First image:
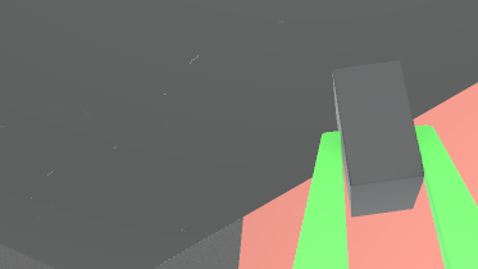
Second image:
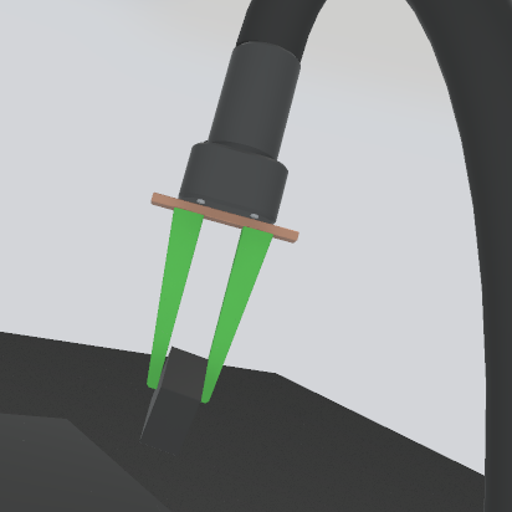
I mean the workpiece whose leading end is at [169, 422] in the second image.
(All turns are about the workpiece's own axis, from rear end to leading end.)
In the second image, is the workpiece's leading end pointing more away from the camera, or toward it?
toward

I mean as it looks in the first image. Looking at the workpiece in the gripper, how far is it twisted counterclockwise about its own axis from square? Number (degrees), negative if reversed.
5
